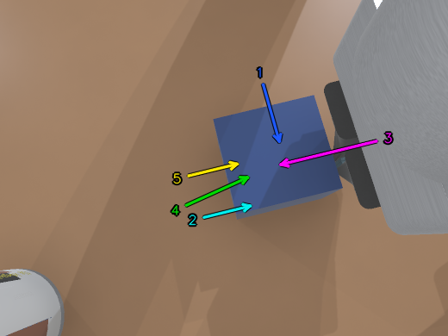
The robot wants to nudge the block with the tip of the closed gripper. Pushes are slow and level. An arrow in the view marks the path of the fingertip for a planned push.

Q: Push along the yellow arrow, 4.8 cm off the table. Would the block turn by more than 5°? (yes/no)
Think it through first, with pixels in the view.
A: The push goes from (188, 175) to (237, 163).
In the view, it goes mostly right.
The center of mass is at (272, 162). Projected to the push's height, it's at (275, 154).
The push's line passes through the center of mass.
Pushing right, through the center of mass, slides it with almost no turn.
Answer: no
